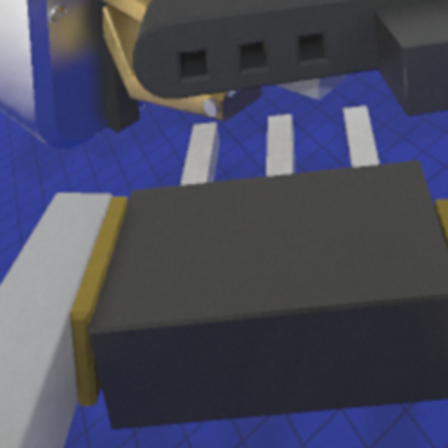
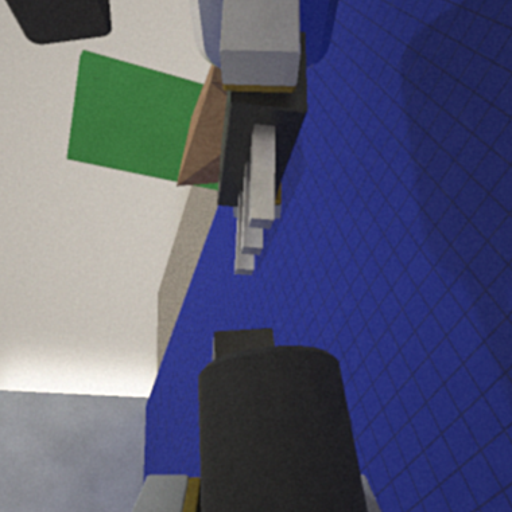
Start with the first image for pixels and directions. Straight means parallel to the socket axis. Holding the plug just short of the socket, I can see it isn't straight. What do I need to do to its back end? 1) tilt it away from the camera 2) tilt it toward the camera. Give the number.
2

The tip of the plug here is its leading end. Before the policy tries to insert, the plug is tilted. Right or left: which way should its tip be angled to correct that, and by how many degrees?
Left, 8.1 degrees

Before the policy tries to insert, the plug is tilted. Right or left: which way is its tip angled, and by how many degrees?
Right, 8.1 degrees

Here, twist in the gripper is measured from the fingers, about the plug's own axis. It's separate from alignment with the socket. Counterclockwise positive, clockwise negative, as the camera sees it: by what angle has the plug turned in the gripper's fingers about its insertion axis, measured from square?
7.5°

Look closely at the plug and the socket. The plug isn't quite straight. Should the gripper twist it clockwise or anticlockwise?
clockwise

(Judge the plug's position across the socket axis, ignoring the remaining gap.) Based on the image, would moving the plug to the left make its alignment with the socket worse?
No

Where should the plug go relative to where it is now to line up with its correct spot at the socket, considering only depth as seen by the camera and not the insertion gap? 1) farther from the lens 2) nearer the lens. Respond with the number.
2

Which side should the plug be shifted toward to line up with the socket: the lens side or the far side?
the lens side
